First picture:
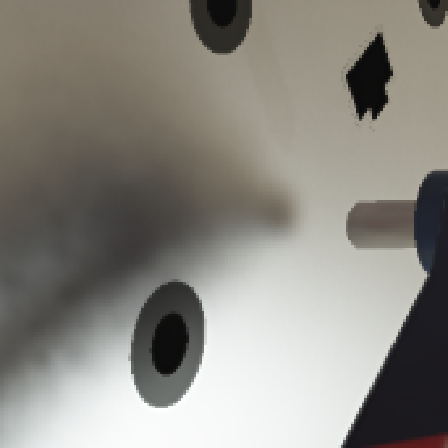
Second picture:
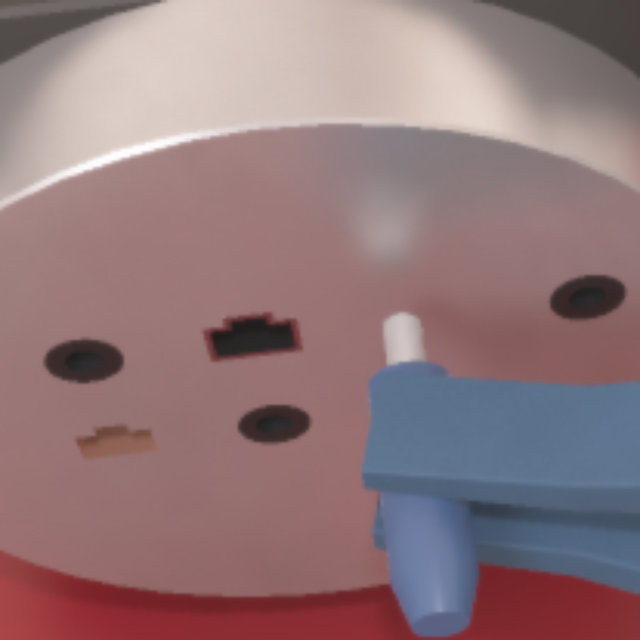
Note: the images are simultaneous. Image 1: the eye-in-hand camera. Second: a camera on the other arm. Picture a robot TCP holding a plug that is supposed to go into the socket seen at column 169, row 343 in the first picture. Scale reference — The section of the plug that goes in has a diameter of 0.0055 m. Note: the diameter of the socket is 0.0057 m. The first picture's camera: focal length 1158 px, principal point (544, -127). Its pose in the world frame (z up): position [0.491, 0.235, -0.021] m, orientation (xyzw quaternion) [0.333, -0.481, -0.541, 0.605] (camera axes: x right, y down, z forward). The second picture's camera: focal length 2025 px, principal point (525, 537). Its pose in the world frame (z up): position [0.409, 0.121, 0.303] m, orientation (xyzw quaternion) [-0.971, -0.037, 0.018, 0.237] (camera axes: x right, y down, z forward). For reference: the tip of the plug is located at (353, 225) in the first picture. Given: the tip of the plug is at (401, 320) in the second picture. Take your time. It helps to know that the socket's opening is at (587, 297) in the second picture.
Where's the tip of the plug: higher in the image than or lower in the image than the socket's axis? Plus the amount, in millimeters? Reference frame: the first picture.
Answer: higher, 12.0 mm

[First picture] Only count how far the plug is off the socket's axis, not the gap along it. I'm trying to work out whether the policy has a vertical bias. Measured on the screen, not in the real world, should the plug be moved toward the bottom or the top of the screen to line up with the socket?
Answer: Bottom

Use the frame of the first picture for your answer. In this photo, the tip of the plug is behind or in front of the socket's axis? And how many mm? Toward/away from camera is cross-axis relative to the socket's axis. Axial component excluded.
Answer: behind, 26.8 mm

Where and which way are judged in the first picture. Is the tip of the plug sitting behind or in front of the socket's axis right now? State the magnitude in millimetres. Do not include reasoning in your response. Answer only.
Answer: behind, 26.8 mm

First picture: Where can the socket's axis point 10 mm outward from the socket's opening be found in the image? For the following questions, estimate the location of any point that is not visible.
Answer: (256, 345)

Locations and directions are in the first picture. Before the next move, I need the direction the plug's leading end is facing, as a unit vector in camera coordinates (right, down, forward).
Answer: [-0.94, 0.12, 0.32]

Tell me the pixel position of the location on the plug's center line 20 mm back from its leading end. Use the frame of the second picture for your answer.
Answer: (416, 438)

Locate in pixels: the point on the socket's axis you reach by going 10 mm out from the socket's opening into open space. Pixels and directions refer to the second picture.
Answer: (598, 353)

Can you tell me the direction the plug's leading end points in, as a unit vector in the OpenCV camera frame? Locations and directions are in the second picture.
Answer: [-0.14, -0.88, 0.46]

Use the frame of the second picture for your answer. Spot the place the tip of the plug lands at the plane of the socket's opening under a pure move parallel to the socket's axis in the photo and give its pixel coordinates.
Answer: (397, 291)

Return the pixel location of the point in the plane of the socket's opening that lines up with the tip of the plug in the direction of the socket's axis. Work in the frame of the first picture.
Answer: (316, 226)
